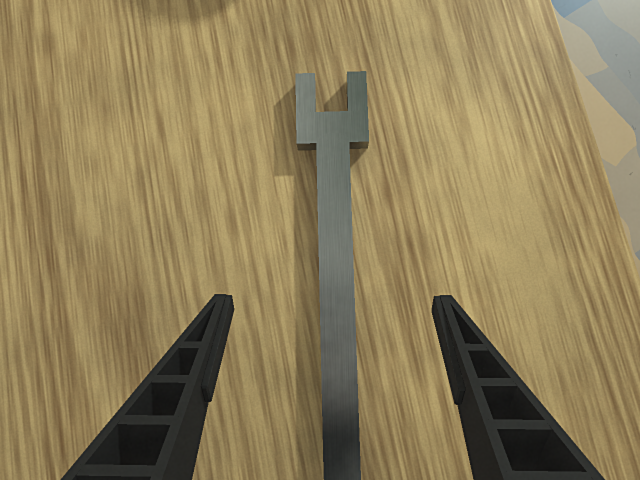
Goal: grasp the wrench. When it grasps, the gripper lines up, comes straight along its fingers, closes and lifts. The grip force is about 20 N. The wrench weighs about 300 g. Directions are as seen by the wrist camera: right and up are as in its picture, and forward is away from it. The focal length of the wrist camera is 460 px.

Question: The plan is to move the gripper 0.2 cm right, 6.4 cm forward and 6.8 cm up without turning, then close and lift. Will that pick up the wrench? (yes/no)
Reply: no
